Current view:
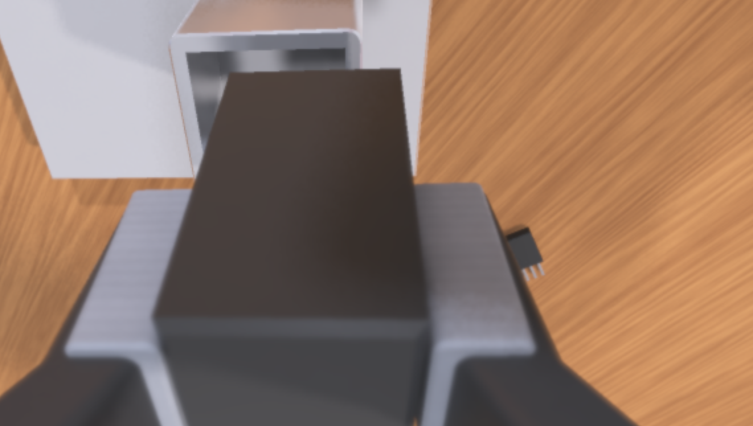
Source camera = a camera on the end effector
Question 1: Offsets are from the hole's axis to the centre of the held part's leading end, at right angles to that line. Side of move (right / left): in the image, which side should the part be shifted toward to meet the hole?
Left
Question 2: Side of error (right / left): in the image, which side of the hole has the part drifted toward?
Right
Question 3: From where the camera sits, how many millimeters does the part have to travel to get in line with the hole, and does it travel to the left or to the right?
8.4 mm, to the left
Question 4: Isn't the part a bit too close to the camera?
Yes
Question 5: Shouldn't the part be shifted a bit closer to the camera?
No
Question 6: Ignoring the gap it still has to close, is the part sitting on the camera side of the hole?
Yes
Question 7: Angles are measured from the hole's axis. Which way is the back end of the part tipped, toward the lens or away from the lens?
Away from the lens
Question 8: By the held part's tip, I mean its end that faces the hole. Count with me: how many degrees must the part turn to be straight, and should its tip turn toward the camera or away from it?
3.1 degrees, away from the camera.
